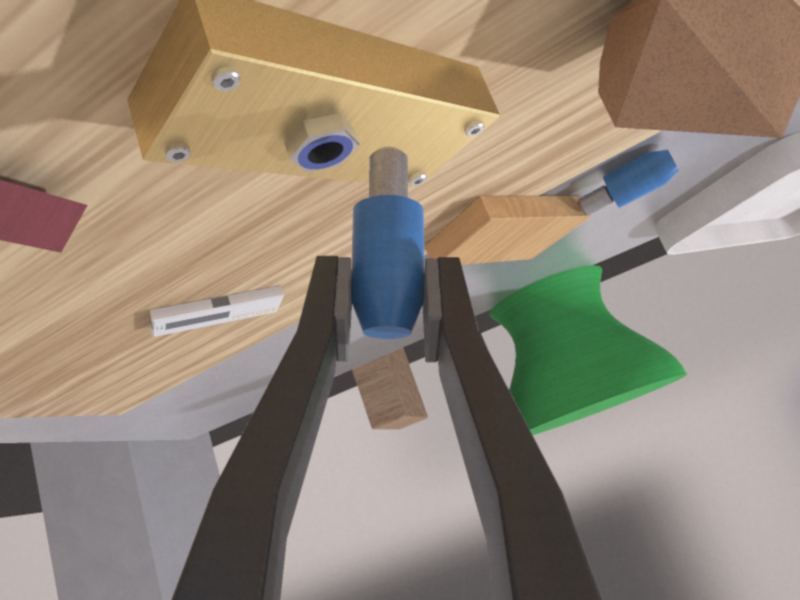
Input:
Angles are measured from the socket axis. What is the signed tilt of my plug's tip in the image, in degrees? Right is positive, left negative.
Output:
19°

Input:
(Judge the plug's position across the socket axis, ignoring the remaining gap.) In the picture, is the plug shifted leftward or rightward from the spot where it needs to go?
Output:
It's shifted rightward.

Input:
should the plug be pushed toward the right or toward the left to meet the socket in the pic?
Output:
toward the left

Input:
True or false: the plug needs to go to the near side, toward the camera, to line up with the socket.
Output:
False
